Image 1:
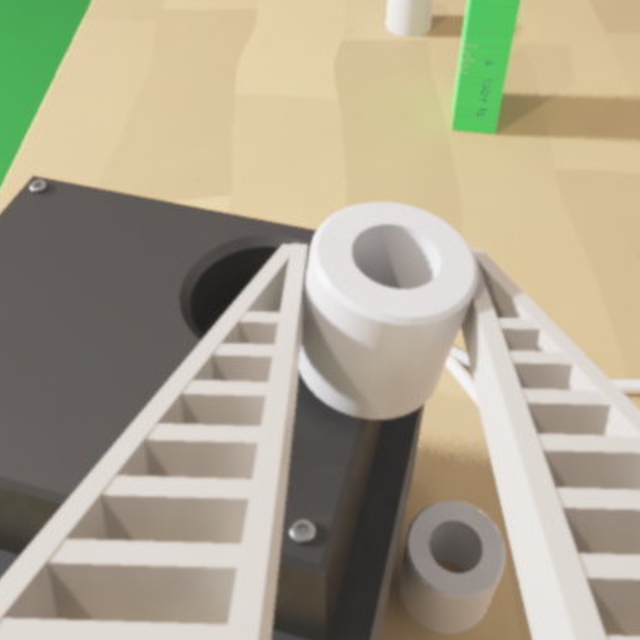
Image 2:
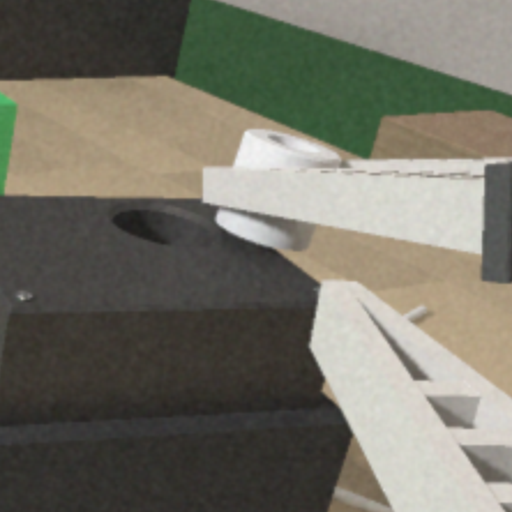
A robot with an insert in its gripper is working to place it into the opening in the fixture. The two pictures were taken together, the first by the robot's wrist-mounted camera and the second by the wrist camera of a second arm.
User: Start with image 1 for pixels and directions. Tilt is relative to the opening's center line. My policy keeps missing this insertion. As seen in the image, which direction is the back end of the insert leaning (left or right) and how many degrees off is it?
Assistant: Right, 6.7 degrees

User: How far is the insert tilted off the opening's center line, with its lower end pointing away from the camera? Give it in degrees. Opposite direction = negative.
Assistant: 0.3

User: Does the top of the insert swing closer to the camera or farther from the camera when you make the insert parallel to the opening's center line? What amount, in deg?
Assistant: Farther, 0.3°

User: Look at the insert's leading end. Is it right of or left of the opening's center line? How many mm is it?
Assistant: Right, 22 mm

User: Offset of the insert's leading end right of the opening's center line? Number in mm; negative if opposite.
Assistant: 22

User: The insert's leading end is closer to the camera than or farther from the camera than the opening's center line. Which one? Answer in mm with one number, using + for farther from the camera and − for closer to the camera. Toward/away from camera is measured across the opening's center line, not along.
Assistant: -20

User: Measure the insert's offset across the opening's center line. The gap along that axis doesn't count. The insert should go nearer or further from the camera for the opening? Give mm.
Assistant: Further, 20 mm.
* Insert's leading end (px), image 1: (369, 355)
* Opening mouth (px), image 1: (262, 291)
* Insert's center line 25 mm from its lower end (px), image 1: (392, 270)
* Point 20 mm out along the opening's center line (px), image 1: (256, 225)
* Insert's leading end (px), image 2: (262, 232)
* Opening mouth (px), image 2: (164, 223)
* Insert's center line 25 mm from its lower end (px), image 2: (289, 155)
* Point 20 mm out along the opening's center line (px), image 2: (177, 163)
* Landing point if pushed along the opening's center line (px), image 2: (260, 240)
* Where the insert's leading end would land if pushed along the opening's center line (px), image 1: (368, 363)

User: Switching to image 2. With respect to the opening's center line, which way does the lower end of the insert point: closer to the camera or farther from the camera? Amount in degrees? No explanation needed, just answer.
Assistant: Closer, 5.0°

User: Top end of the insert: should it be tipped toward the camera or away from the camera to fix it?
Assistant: toward

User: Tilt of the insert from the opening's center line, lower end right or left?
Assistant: Left
